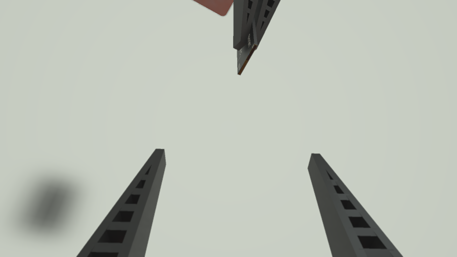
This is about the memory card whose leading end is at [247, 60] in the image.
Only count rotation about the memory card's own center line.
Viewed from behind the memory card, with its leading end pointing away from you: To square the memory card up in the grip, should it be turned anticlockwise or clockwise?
Anticlockwise
